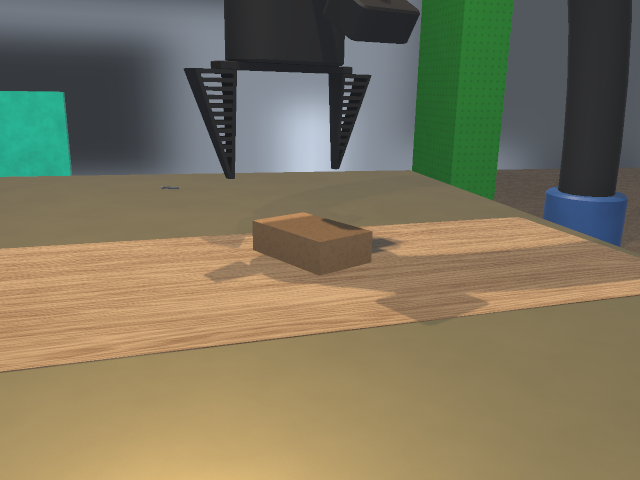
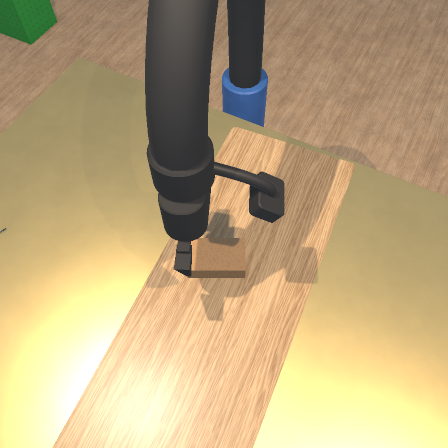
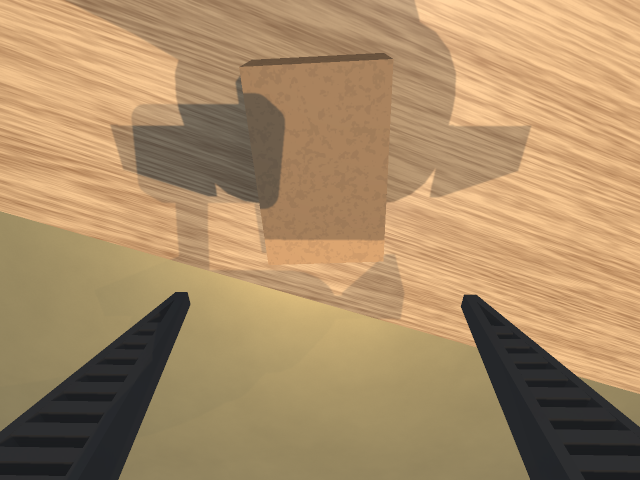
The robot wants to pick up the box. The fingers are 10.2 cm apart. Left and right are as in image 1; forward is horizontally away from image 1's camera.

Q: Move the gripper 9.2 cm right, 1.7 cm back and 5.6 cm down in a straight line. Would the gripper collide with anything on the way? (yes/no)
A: yes
